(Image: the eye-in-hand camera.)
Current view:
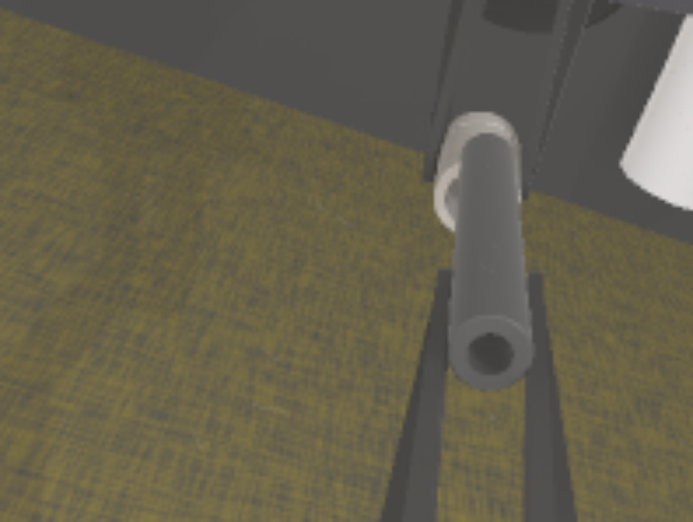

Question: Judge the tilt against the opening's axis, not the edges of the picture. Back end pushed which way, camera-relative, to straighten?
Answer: Away from the camera.
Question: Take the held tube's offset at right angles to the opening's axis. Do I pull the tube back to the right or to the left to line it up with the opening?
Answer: left
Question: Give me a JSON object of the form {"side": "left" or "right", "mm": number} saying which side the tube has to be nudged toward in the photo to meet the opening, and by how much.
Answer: {"side": "left", "mm": 2}
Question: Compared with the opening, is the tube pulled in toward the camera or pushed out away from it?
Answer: Pulled in
